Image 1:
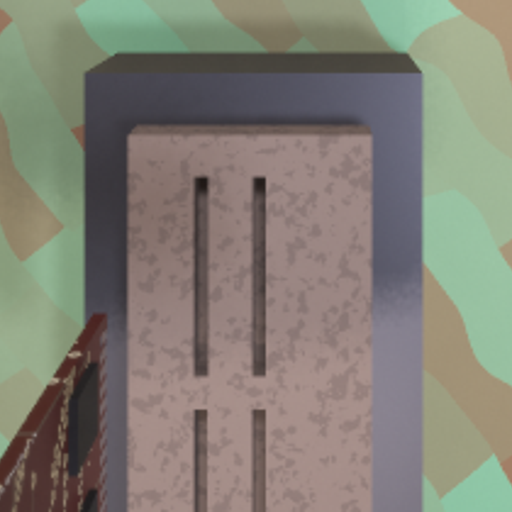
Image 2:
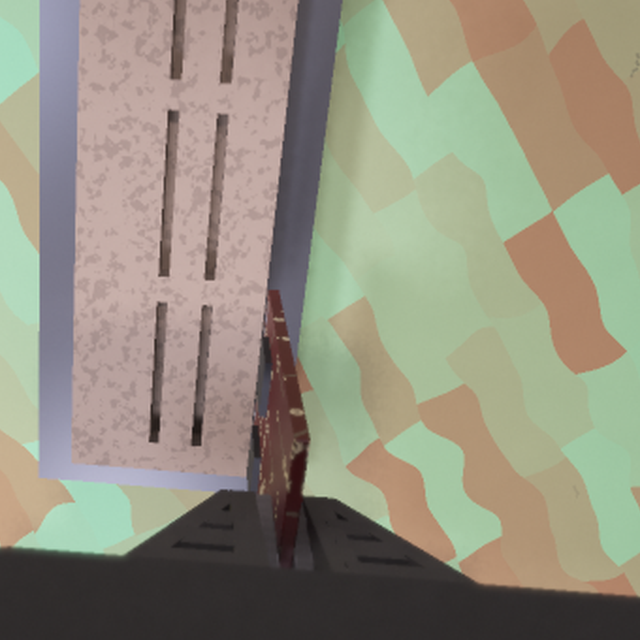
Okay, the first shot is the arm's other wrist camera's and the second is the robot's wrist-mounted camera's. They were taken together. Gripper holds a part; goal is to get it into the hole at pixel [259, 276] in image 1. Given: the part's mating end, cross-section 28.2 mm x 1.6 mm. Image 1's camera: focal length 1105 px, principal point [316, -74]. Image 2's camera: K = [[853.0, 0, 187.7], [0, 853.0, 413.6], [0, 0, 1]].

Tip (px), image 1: [99, 431]
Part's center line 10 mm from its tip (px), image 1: [82, 469]
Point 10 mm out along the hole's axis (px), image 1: [255, 300]
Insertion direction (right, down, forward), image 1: [0.00, 0.01, 1.00]
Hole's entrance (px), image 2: [157, 374]
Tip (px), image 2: [263, 375]
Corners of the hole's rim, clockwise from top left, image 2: [156, 301], [167, 302], [158, 443], [148, 442]
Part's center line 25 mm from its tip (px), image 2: [272, 447]
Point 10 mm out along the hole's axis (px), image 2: [154, 394]
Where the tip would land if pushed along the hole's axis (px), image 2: [257, 328]
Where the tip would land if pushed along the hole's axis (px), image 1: [134, 351]

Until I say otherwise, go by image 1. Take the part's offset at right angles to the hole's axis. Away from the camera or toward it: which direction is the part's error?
Away from the camera.

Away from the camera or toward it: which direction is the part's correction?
Toward the camera.

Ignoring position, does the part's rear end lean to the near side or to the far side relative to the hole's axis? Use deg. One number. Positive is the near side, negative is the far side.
1

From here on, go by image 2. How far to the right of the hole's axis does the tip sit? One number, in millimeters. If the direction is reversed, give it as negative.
18

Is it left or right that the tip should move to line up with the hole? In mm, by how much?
18 mm left
